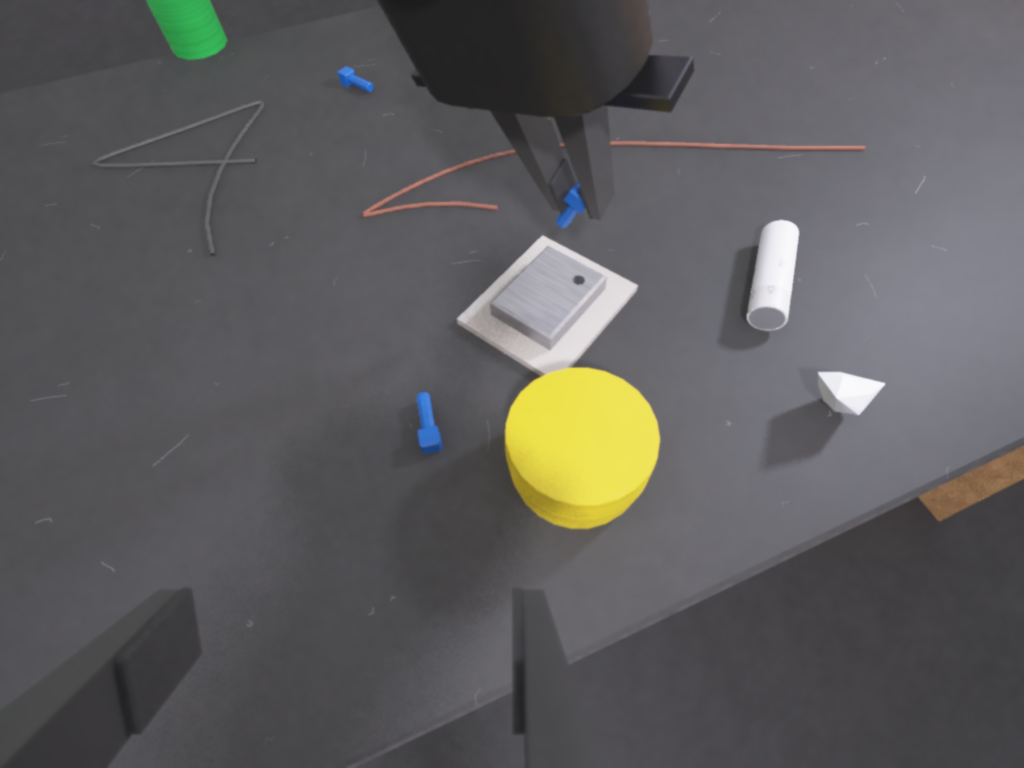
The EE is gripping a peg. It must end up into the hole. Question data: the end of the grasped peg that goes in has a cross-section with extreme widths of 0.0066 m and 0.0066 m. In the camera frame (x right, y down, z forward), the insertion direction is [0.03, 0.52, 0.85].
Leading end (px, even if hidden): (562, 222)
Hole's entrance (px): (578, 280)
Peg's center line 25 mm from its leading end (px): (579, 197)
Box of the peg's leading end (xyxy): [556, 216, 568, 227]
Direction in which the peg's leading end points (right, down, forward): [-0.23, 0.17, 0.96]
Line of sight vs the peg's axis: 31.9 deg
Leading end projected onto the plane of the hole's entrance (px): (558, 281)
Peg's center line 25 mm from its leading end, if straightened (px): (565, 181)
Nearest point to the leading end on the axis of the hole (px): (585, 220)

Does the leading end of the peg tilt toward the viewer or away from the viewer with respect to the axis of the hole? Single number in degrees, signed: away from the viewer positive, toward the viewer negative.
+19.5

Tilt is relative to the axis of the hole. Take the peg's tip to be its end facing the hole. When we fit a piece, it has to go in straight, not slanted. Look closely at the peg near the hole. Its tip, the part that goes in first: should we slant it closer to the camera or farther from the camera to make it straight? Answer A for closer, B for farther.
A

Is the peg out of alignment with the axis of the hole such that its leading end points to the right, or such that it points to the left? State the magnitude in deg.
Left, 17.2 deg

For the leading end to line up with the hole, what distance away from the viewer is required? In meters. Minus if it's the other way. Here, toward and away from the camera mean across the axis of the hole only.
+0.0024

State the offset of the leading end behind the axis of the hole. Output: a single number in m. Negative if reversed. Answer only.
-0.0024
